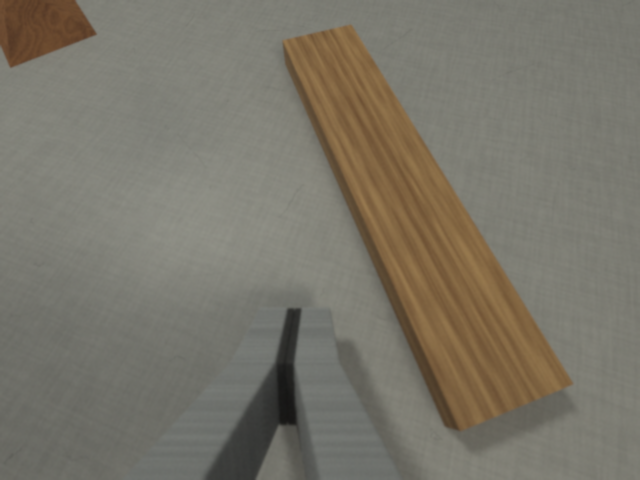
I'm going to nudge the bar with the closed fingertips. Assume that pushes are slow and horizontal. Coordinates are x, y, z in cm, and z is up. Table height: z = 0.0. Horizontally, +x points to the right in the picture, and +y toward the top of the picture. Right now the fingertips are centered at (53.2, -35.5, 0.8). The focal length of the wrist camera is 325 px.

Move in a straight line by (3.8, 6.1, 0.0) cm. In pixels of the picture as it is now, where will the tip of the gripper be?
(390, 185)

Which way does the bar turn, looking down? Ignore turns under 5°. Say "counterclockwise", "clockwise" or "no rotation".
counterclockwise

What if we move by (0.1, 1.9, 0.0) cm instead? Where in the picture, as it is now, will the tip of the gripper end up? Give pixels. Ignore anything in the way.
(298, 281)

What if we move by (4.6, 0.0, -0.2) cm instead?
(428, 335)
